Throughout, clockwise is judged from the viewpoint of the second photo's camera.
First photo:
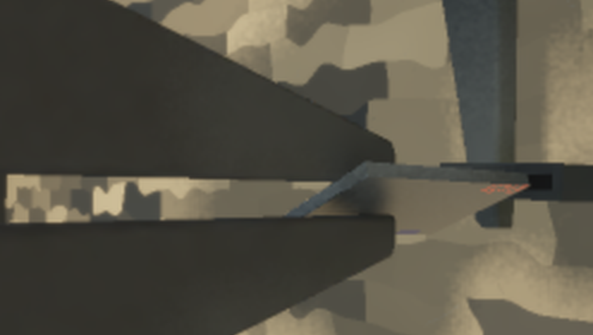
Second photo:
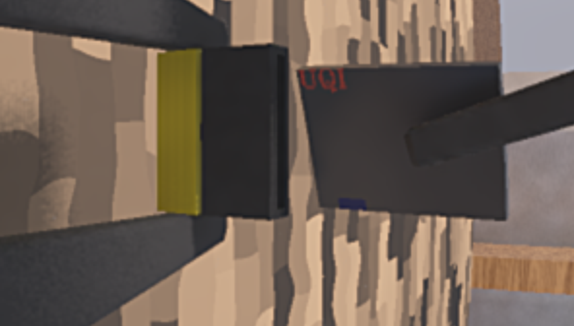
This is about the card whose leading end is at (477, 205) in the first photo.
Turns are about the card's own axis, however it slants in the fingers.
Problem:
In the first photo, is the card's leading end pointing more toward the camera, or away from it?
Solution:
Away

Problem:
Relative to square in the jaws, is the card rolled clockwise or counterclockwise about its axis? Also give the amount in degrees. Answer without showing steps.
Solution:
Counterclockwise, 20°

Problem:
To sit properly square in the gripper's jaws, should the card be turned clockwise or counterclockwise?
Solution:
Clockwise

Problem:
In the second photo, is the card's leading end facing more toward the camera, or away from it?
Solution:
Away
